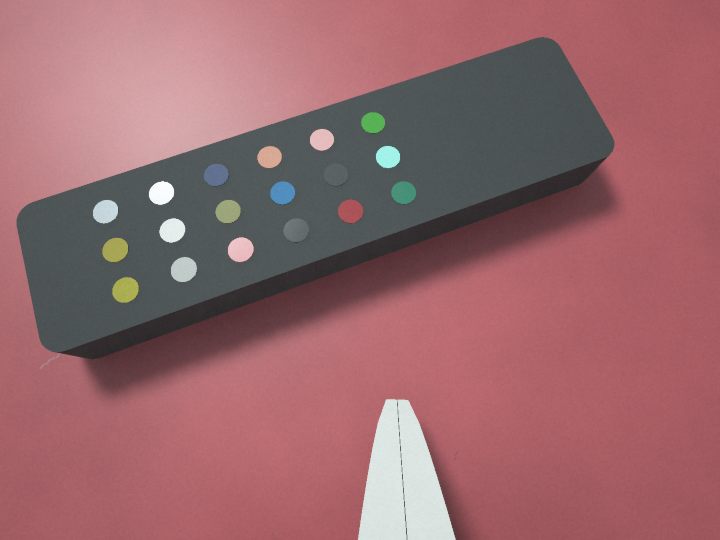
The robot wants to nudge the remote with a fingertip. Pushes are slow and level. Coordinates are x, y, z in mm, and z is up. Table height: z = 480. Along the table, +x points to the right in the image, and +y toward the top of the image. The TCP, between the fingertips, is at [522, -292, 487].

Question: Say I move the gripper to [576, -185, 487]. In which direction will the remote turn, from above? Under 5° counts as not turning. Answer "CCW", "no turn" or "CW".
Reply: CCW

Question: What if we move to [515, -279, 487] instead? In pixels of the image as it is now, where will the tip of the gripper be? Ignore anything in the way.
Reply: [369, 357]

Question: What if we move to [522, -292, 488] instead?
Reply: [396, 405]

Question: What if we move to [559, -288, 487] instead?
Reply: [529, 388]
